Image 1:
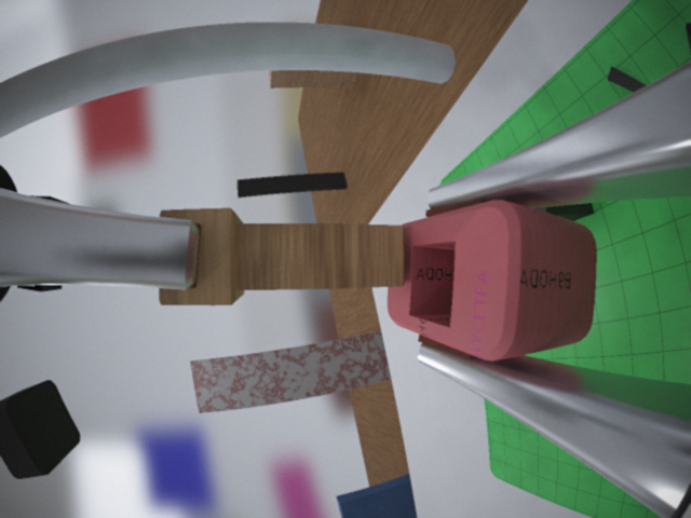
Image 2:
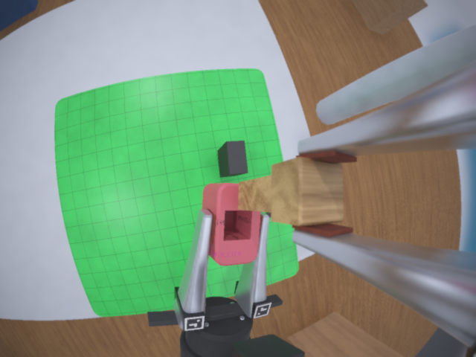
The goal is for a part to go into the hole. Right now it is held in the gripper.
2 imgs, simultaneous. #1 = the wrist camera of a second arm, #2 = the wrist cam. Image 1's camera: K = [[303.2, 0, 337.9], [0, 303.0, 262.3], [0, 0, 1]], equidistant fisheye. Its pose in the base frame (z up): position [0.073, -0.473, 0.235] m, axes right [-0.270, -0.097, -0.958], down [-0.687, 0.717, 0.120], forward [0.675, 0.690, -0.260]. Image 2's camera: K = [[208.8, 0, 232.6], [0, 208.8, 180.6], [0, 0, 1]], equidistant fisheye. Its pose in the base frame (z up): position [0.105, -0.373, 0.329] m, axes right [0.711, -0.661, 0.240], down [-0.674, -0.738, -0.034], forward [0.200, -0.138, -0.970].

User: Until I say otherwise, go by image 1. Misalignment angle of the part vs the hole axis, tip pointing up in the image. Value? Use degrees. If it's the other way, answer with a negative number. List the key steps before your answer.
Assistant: Tip at [394, 256]
50 mm back along its center line: [236, 257]
If it were straight, that would be at [235, 245]
The difference has a component of 12.2 px down in the image
At about 3.38 px/mm, that's 12.2 / 3.38 = 3.6 mm
Its back end leans asin(3.6 / 50) = 4° that way, so its tip points up in the image
=> 4

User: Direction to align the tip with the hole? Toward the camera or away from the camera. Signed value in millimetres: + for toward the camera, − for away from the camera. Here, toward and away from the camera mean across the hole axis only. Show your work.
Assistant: Image 1: tip at [394, 256], hole at [430, 282]
Image 2: tip at [250, 196], hole at [238, 225]
Let g be the gap along the axis, d the offset away from image 1's camera, and s the offset downward in image 1
s ≈ -6.9 mm
In image 1 it looks 12.1 mm out along the axis: 0.84 g + 0.54 d + 0.03 s = 12.1
In image 2 it looks -21.7 mm across the axis (down is positive): -0.94 d + 0.34 s = -21.7
Solving: g = 1.4 mm, d = 20.6 mm
=> 20.6

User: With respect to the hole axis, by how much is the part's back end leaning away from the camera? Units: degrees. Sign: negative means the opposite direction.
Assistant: 4
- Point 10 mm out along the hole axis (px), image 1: [397, 281]
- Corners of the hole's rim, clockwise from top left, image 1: [413, 245], [455, 240], [450, 327], [409, 315]
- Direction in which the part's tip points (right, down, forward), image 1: [0.98, -0.01, 0.20]
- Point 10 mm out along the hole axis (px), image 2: [245, 228]
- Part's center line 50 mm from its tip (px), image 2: [294, 193]
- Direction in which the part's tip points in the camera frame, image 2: [-0.35, 0.09, 0.93]
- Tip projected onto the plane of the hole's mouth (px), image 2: [249, 196]
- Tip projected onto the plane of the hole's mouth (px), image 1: [397, 256]
